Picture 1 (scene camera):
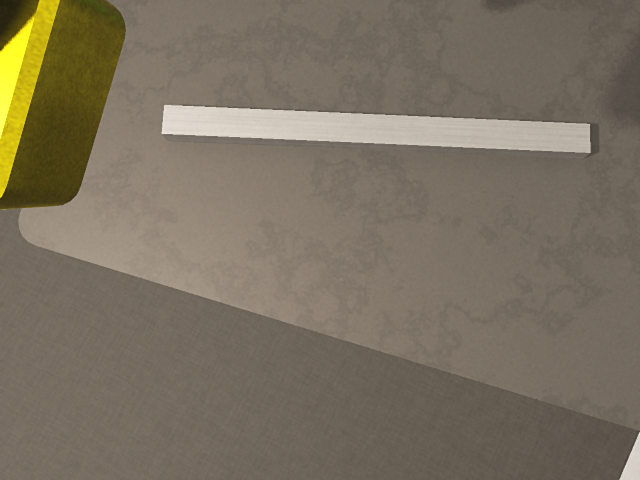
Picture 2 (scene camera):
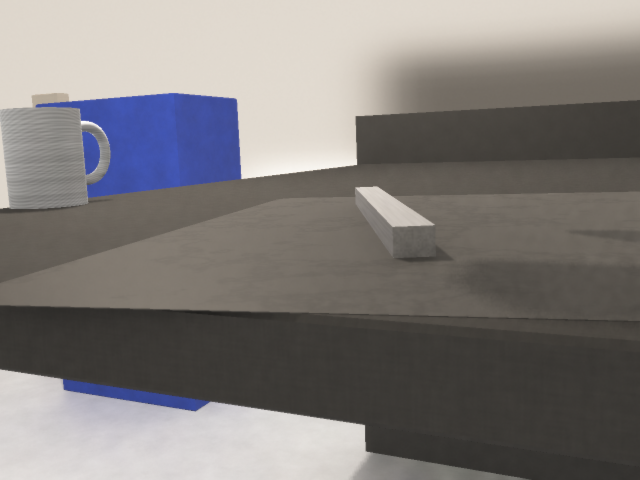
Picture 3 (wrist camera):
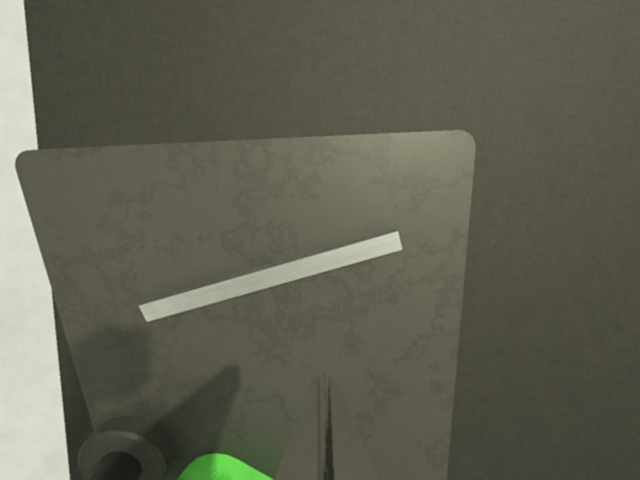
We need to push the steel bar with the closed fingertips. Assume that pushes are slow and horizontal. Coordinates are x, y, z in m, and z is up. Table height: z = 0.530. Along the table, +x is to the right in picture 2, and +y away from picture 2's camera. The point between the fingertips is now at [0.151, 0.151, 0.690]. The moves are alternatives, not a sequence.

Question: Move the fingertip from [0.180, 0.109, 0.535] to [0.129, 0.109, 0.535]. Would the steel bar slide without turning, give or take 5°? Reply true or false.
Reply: false

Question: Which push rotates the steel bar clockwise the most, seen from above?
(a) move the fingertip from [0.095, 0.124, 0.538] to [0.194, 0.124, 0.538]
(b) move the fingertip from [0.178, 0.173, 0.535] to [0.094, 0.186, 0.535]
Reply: (a)

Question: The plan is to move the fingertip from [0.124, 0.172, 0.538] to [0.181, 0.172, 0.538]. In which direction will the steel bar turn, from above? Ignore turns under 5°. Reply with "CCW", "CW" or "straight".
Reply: CW

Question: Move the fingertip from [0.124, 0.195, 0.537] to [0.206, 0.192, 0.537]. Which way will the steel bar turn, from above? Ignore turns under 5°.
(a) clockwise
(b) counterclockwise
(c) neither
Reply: a

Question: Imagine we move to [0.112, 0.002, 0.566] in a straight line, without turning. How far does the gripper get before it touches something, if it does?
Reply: All the way

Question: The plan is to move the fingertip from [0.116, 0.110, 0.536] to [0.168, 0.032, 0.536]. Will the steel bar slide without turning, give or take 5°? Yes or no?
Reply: No

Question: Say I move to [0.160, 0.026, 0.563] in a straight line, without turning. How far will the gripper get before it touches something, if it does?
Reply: All the way

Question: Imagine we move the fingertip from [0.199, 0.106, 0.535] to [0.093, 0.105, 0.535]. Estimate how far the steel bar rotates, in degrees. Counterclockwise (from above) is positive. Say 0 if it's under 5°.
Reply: 21
